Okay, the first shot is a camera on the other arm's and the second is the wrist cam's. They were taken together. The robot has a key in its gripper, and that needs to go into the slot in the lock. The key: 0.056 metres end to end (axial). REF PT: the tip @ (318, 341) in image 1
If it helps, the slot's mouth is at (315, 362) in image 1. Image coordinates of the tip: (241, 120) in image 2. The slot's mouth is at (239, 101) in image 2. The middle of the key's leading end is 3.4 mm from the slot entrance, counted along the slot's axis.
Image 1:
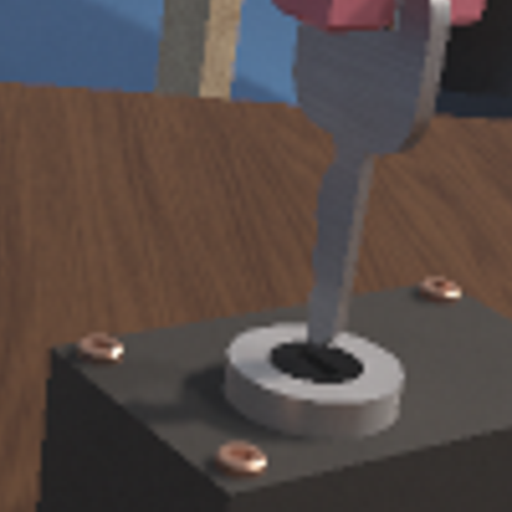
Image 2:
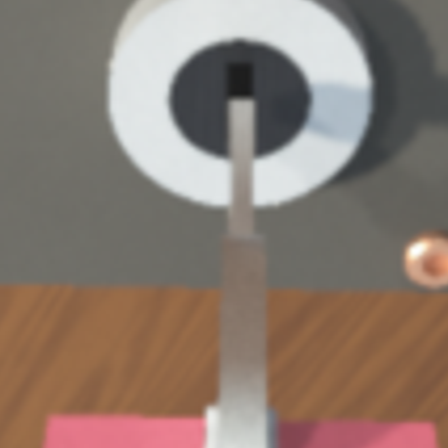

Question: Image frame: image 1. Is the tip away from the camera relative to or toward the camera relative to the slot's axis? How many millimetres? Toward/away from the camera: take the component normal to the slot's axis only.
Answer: toward, 0.1 mm
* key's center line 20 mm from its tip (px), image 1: (340, 210)
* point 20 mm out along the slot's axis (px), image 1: (337, 232)
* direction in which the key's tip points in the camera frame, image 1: [-0.10, 0.88, 0.46]
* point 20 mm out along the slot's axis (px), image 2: (238, 223)
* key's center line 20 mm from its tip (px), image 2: (240, 247)
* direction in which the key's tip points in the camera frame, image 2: [0.01, -0.64, 0.77]
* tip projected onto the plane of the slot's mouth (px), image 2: (241, 102)
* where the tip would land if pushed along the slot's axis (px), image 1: (315, 362)
